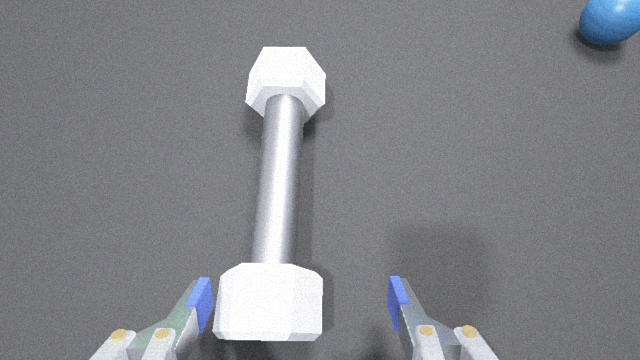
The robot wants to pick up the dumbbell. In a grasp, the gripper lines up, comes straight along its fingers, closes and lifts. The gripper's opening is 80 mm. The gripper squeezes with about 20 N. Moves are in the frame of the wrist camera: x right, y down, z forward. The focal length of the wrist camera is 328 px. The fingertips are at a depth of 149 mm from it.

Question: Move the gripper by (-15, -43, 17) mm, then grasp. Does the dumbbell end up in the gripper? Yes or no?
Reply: No

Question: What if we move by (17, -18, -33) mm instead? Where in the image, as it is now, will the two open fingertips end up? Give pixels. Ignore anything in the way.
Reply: (229, 273) and (455, 271)

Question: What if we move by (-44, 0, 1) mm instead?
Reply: (117, 290) and (292, 289)

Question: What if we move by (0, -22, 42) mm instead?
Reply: (235, 228) and (373, 227)

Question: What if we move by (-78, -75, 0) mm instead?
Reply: (40, 127) and (217, 126)

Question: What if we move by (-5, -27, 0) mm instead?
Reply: (200, 232) and (376, 231)
